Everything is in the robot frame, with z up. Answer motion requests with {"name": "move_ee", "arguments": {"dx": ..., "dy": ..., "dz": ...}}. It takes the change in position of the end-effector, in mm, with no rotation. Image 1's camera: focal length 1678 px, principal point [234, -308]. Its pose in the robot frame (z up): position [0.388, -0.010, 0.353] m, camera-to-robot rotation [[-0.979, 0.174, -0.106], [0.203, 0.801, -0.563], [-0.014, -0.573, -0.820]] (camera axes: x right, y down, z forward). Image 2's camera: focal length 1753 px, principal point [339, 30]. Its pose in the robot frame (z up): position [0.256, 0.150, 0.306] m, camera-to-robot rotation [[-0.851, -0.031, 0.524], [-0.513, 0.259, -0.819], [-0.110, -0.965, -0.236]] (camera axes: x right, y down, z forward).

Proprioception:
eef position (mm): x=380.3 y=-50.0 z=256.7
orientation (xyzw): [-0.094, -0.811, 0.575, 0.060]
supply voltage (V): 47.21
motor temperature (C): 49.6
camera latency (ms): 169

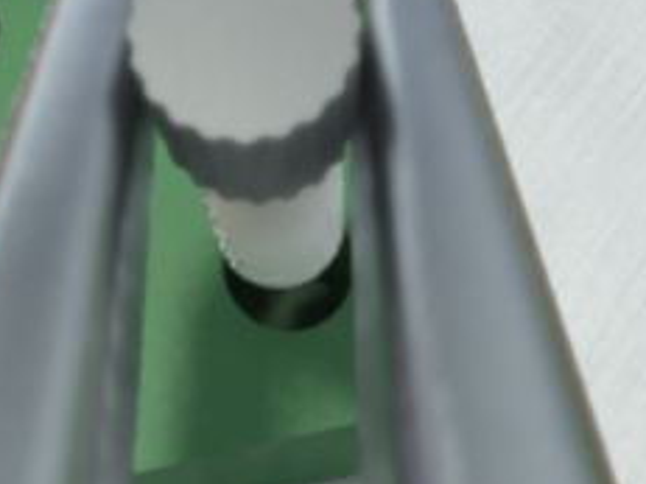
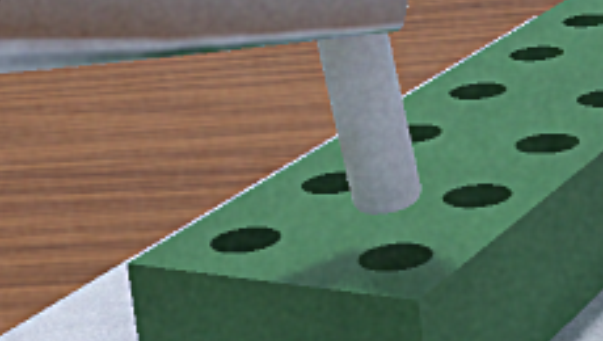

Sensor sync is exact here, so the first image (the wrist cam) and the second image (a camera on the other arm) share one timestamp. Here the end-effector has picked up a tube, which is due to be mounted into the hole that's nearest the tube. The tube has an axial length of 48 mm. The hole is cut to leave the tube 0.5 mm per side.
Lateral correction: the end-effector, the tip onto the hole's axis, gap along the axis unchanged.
{"name": "move_ee", "arguments": {"dx": -0.6, "dy": 0.8, "dz": 0.0}}
